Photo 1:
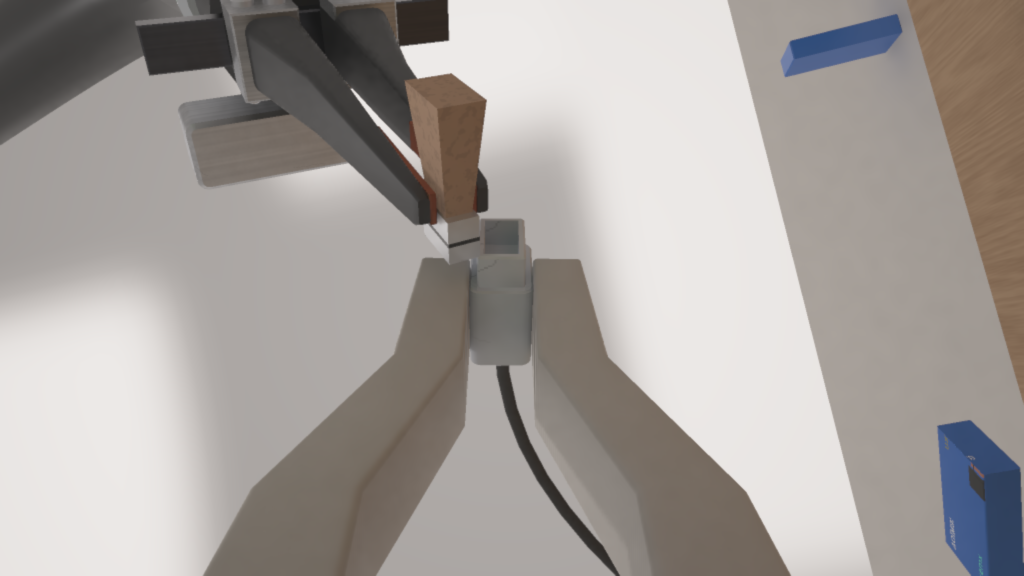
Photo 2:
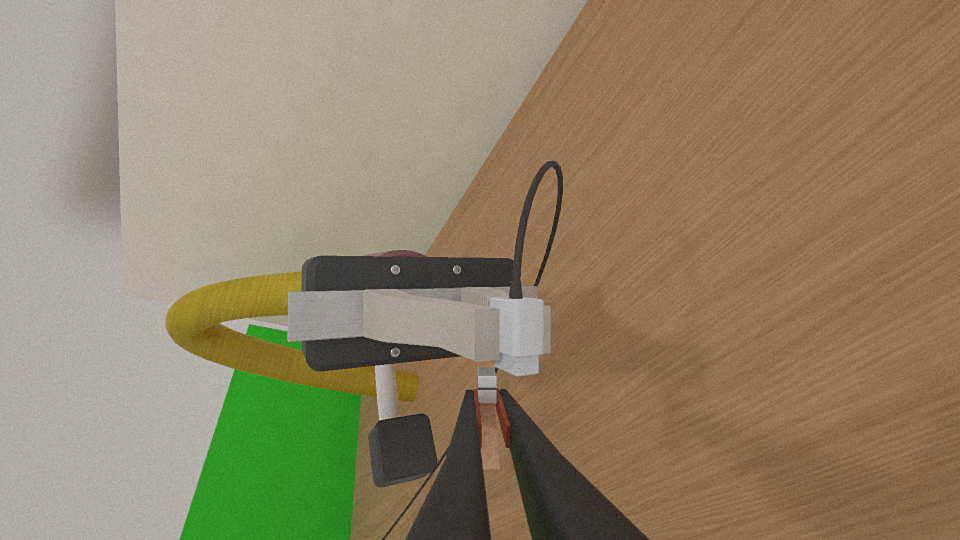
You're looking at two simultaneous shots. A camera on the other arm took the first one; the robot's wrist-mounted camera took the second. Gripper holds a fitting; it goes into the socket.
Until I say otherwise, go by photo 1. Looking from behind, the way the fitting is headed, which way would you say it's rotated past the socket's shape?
Counterclockwise.
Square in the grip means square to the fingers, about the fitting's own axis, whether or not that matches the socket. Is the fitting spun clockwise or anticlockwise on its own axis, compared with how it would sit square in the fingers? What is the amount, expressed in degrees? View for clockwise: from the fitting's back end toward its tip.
2 deg anticlockwise
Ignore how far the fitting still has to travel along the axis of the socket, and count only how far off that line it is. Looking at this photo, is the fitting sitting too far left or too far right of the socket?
It's sitting too far left.
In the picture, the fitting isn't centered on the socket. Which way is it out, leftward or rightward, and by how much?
Leftward, 9 mm
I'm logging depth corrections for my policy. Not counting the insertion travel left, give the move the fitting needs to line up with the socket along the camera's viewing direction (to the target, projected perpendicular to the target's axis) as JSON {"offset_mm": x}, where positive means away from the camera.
{"offset_mm": 3}
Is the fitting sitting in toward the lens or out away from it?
in
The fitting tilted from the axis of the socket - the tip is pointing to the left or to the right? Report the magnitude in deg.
0 deg
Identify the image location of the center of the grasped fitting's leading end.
(451, 246)
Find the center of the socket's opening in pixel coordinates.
(501, 236)
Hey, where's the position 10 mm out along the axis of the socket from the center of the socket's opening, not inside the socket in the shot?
(501, 187)
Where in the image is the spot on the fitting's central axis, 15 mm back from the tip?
(448, 170)
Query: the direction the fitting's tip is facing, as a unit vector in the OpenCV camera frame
[-0.01, 0.82, 0.58]
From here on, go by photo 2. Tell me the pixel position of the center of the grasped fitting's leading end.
(486, 371)
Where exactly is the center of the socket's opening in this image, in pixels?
(515, 370)
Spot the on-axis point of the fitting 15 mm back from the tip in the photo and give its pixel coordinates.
(486, 416)
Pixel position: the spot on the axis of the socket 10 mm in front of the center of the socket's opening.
(516, 400)
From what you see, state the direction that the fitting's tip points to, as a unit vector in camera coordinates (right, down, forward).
[0.01, -1.00, 0.00]
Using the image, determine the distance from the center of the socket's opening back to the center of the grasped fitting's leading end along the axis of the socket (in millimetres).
0
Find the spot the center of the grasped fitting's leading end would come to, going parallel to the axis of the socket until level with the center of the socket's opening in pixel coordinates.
(486, 370)
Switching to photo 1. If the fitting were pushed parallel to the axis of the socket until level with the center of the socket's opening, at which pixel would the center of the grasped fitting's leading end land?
(451, 247)
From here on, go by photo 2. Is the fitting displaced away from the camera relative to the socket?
No
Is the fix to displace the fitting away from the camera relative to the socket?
Yes
